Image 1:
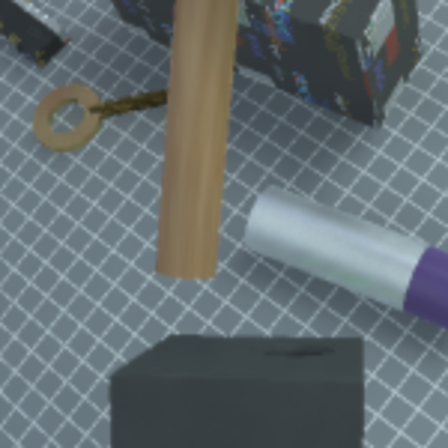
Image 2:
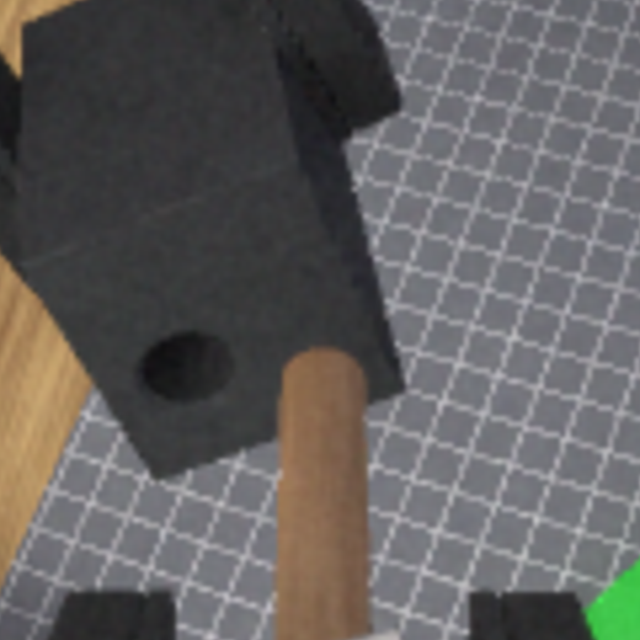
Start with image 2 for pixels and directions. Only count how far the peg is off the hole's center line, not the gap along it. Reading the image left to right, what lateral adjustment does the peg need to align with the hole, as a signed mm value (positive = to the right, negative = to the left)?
-13.1 mm
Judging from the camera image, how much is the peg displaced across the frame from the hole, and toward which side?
13.1 mm toward the right
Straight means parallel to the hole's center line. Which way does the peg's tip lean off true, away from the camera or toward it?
Away
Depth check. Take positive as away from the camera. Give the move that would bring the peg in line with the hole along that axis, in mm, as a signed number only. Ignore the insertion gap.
+5.2
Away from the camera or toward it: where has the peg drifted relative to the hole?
Toward it
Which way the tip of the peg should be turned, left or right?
It should be turned to the left.
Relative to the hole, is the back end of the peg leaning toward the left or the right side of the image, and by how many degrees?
Toward the left side, 7 degrees
